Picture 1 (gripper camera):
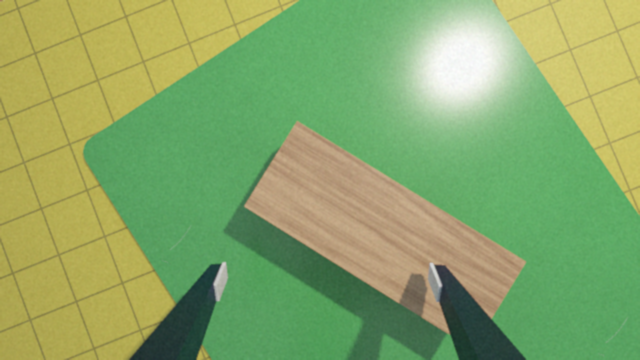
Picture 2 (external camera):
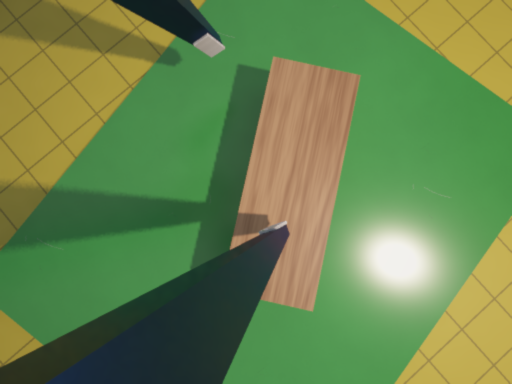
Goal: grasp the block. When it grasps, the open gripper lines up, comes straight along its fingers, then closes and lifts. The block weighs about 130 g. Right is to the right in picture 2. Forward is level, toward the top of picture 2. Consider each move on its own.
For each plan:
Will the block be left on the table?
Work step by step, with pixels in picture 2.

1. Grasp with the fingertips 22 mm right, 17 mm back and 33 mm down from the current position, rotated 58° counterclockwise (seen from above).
Open fingertips: [210, 161] and [358, 193]
Their height above the table: 11 mm
Way in: clear.
The fingers overlap it by 26 mm from their tips.
Width at the pads: 50 mm
Once gripped, the pads press on it head-on.
Weight: about 130 g
Center of mass: [289, 183]
The pads can hold that.
Answer: No.

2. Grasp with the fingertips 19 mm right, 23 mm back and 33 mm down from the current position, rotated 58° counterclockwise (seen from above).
Open fingertips: [206, 169] and [353, 202]
Their height above the table: 10 mm
Way in: clear.
The fingers overlap it by 27 mm from their tips.
Width at the pads: 50 mm
Once gripped, the pads press on it head-on.
Weight: about 130 g
Center of mass: [289, 183]
The pads can hold that.
Answer: No.

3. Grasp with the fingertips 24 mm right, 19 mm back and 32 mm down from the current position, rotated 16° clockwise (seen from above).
Open fingertips: [283, 106] and [292, 256]
Their height above the table: 12 mm
Way in: a finger hits the block at [271, 266].
Answer: Yes.

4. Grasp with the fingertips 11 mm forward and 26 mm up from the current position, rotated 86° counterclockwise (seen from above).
Open fingertips: [139, 123] and [350, 67]
Their height above the table: 69 mm
Way in: clear.
Between the pads: nothing. They close 38 mm short of it.
Answer: Yes.

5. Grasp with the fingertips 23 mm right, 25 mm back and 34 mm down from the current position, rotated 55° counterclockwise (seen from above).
Open fingertips: [214, 169] and [359, 209]
Their height above the table: 9 mm
Way in: clear.
The fingers overlap it by 28 mm from their tips.
Width at the pads: 50 mm
Once gripped, the pads press on it head-on.
Weight: about 130 g
Center of mass: [289, 183]
The pads can hold that.
Answer: No.

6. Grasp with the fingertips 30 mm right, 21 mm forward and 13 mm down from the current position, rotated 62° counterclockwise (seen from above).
Open fingertips: [219, 93] and [383, 118]
Their height above the table: 31 mm
Way in: clear.
The fingers overlap it by 4 mm from their tips.
Width at the pads: 50 mm
Once gripped, the pads press on it head-on.
Weight: about 130 g
Center of mass: [289, 183]
The pads can hold that.
Answer: No.

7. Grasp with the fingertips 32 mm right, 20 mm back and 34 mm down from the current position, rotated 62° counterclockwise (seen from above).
Open fingertips: [226, 170] and [374, 192]
Their height above the table: 10 mm
Way in: clear.
The fingers overlap it by 27 mm from their tips.
Width at the pads: 50 mm
Once gripped, the pads press on it head-on.
Weight: about 130 g
Center of mass: [289, 183]
The pads can hold that.
Answer: No.

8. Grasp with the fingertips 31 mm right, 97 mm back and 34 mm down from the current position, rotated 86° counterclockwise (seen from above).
Open fingertips: [224, 329] and [373, 287]
Their height above the table: 10 mm
Way in: clear.
Between the pads: nothing. They close 1 mm to the side of it.
Answer: Yes.
